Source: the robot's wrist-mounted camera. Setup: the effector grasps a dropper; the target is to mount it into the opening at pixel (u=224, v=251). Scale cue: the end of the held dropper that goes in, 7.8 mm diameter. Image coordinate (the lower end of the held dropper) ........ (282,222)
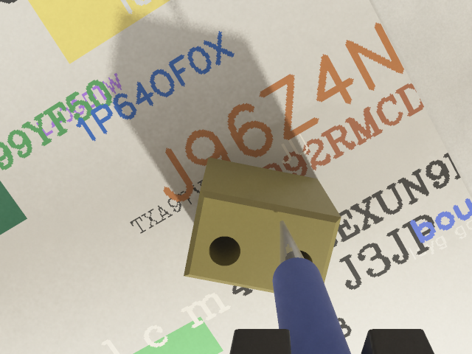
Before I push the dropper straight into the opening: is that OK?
Not yet. Swing the dropper's back end 3 deg away from the camera, pivoting on its tip. Move the dropper 19.5 mm left and 9.1 mm away from the camera. Then guide it straight in.
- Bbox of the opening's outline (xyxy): [208, 236, 240, 265]
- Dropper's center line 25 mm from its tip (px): (288,247)
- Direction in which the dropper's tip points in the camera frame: [0.01, -0.18, 0.98]
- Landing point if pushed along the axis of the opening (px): (281,220)
